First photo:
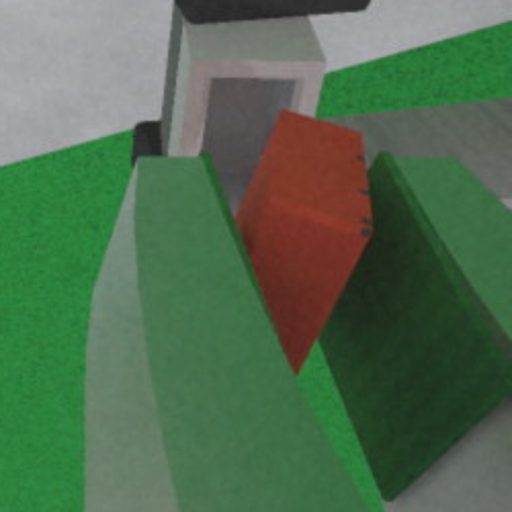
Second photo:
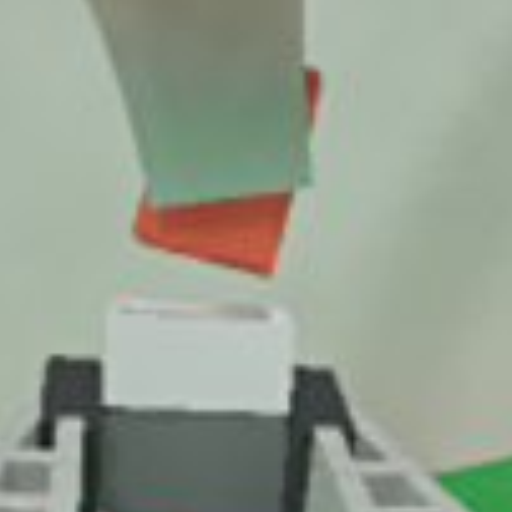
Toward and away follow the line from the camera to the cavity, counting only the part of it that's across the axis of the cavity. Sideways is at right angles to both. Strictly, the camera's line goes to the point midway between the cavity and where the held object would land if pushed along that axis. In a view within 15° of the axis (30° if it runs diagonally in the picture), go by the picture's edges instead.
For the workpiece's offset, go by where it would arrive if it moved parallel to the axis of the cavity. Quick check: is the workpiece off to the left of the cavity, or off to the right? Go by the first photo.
It's off to the right.
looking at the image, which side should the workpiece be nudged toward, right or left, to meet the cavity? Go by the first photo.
left
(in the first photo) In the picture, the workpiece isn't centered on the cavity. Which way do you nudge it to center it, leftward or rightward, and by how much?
Leftward, 3 mm
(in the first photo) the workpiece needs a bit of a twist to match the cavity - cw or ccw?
ccw
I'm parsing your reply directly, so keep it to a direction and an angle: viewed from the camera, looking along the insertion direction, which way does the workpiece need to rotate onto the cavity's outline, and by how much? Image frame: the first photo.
counterclockwise 13°
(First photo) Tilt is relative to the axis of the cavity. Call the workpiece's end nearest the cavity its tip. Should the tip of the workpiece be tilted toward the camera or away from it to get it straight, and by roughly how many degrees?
Toward the camera, 17°
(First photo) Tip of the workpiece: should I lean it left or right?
Left.
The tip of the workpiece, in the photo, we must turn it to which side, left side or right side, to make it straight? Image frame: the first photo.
left
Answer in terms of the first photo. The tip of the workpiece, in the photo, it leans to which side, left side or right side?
right
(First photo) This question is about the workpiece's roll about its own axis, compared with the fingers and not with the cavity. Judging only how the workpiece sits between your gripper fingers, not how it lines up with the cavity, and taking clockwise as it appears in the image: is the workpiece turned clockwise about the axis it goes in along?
Yes
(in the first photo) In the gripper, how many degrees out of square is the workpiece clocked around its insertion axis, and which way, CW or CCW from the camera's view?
11° CW
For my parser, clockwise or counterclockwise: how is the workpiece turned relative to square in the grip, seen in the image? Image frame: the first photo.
clockwise
